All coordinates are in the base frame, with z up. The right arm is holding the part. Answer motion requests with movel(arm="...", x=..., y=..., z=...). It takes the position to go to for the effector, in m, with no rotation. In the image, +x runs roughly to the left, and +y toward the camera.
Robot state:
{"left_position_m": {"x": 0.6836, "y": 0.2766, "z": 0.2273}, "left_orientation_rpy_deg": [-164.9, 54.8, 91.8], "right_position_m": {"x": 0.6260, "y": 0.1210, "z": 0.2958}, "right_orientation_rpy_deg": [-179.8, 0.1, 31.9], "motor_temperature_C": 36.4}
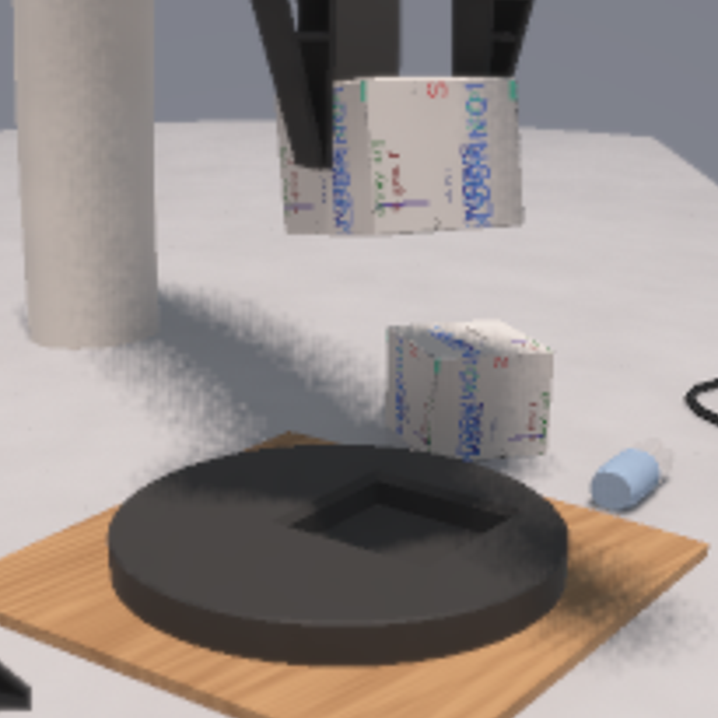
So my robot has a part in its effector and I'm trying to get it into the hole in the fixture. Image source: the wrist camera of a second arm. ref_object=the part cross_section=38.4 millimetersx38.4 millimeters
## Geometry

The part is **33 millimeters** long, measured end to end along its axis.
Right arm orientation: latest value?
[-179.8, 0.1, 31.9]
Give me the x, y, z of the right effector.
{"x": 0.6260, "y": 0.1210, "z": 0.2958}
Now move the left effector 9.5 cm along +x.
movel(arm="left", x=0.7786, y=0.2766, z=0.2273)
